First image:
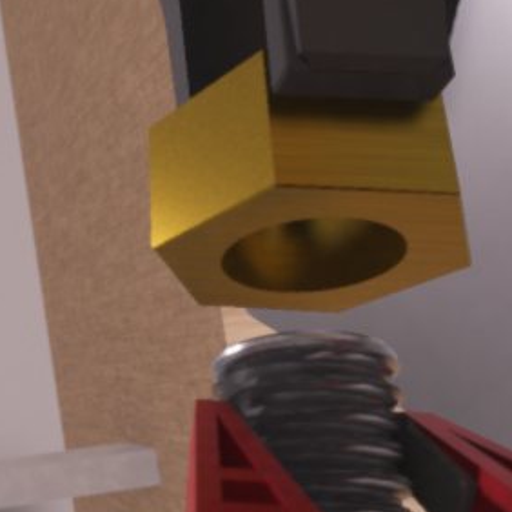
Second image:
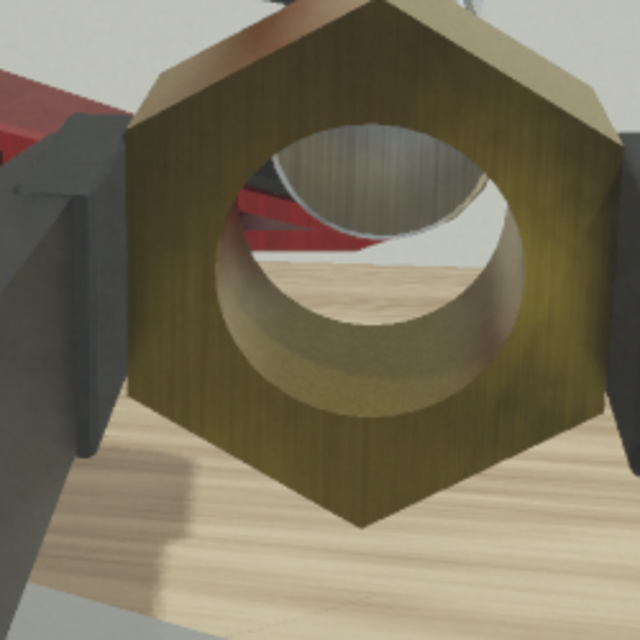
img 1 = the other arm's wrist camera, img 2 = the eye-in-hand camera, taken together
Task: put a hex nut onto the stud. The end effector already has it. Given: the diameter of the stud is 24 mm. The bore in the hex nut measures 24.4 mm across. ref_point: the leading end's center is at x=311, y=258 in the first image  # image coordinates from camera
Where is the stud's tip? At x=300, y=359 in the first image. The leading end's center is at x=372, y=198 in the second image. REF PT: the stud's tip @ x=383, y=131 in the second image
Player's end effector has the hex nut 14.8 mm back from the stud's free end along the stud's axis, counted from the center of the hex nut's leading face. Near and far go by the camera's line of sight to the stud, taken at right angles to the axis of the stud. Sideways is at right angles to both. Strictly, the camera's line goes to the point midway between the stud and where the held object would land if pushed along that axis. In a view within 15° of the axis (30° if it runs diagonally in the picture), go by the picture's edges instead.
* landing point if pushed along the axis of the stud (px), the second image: x=373, y=155
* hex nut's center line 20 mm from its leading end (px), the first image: x=297, y=137
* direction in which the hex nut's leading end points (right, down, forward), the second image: [0.02, -0.25, 0.97]
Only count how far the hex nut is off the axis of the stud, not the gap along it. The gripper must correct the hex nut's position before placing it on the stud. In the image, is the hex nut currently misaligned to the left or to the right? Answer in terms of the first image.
To the right
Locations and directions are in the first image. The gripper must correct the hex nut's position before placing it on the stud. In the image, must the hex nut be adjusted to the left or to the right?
To the left
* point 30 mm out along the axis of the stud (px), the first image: x=281, y=167
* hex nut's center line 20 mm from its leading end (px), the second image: x=369, y=272
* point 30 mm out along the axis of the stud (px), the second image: x=382, y=223
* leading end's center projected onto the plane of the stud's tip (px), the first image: x=322, y=358
